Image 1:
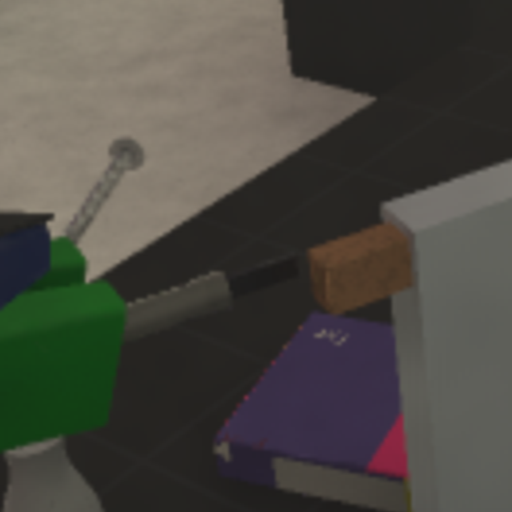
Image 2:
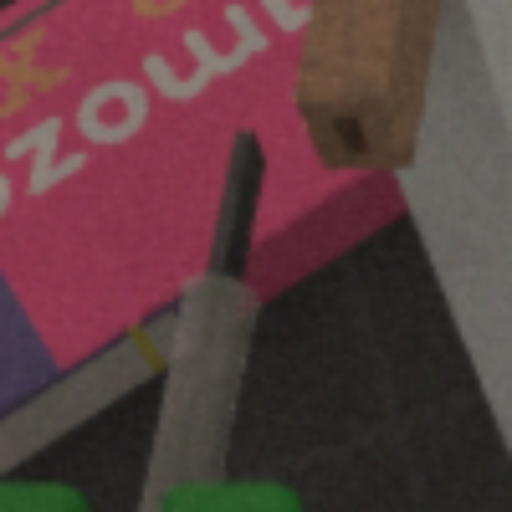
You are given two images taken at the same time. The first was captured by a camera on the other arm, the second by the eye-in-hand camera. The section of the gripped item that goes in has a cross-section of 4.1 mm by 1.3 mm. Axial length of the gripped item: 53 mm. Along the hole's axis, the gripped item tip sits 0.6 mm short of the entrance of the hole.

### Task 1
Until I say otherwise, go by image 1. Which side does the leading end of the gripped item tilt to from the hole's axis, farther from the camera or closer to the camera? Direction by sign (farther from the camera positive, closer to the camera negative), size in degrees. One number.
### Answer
0
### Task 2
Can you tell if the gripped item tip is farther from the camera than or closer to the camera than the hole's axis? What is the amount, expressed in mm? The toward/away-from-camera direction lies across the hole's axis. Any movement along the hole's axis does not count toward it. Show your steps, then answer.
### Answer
Image 1: leading end at (295, 264), hole at (319, 283)
Image 2: leading end at (251, 144), hole at (352, 136)
Let g be the gap along the axis, d the offset away from image 1's camera, and s the offset downward in image 1
s ≈ -4.3 mm
In image 1 it looks 2.6 mm out along the axis: 0.95 g + 0.32 d = 2.6
In image 2 it looks -7.3 mm across the axis (right is positive): -0.6 d + 0.8 s = -7.3
Solving: g = 0.6 mm, d = 6.4 mm
Final answer: Farther, 6.4 mm
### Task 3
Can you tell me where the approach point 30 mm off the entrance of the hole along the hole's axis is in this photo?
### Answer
(150, 344)
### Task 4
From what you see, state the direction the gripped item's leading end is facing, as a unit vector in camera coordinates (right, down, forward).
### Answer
[0.88, -0.29, 0.38]
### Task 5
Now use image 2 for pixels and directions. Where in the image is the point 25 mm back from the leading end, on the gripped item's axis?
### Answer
(191, 444)
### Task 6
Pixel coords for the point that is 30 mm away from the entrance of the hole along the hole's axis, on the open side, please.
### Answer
(287, 505)
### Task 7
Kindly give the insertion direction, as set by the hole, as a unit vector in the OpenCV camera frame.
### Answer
[0.10, -0.90, 0.42]
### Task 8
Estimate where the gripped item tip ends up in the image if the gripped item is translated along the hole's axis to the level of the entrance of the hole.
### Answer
(252, 137)
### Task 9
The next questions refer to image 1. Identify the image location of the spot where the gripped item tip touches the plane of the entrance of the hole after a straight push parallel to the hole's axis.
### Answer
(299, 263)
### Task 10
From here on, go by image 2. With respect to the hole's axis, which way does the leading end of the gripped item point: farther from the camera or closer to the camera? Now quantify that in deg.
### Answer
0°
